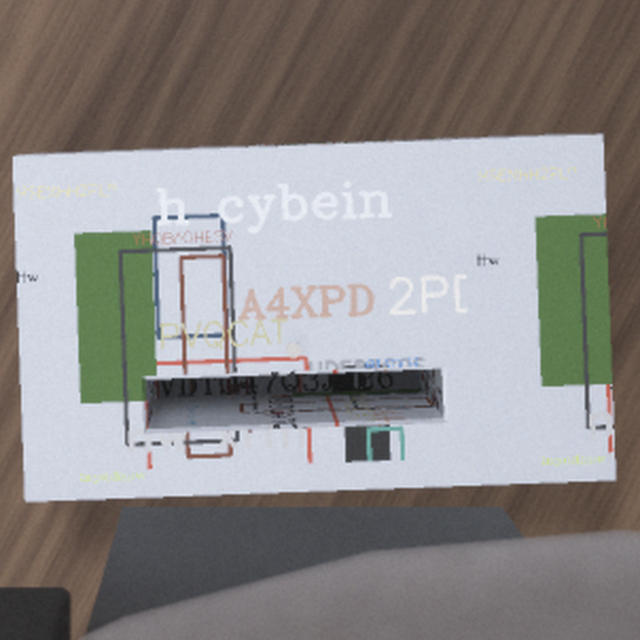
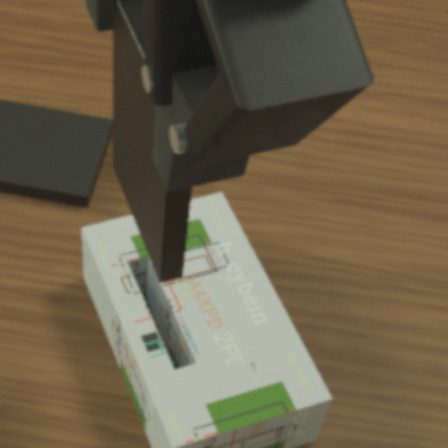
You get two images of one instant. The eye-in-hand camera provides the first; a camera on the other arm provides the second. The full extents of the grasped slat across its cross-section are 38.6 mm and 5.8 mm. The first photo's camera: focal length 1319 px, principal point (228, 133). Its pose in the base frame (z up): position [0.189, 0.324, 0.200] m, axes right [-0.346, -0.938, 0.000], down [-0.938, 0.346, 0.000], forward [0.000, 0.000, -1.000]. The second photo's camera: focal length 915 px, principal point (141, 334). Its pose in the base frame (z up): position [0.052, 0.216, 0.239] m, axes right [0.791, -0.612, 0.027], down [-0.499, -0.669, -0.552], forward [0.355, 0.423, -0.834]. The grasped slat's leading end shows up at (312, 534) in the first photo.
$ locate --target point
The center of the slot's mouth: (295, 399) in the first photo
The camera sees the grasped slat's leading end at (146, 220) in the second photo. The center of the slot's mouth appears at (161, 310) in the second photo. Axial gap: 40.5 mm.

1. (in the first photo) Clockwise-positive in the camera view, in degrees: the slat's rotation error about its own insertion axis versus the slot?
2°
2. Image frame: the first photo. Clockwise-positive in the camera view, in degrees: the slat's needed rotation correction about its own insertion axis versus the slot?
-2°
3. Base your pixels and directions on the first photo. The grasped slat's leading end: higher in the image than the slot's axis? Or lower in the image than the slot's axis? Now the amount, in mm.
6 mm lower
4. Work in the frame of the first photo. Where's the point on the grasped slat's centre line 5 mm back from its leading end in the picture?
(315, 550)
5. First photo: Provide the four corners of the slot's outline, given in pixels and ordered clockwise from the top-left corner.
(145, 380), (442, 369), (444, 419), (147, 429)
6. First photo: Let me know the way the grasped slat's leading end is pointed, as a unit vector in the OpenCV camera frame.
[0.00, 0.00, 1.00]
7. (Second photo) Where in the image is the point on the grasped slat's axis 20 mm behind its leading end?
(149, 163)
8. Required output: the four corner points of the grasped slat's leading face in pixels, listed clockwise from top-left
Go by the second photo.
(113, 168), (134, 163), (182, 277), (159, 283)
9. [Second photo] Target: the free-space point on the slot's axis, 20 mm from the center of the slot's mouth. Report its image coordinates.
(164, 267)
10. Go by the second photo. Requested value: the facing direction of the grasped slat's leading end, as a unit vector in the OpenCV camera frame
[-0.03, 0.55, 0.83]
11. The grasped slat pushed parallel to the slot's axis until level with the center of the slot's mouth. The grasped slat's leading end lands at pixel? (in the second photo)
(142, 313)
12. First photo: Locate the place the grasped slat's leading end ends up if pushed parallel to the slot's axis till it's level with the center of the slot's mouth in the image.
(292, 441)
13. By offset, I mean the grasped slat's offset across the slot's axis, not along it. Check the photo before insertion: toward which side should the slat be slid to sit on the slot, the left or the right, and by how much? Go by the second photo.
The right, 5 mm
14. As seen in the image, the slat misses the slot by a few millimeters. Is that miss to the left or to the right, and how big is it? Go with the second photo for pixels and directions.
To the left, 5 mm
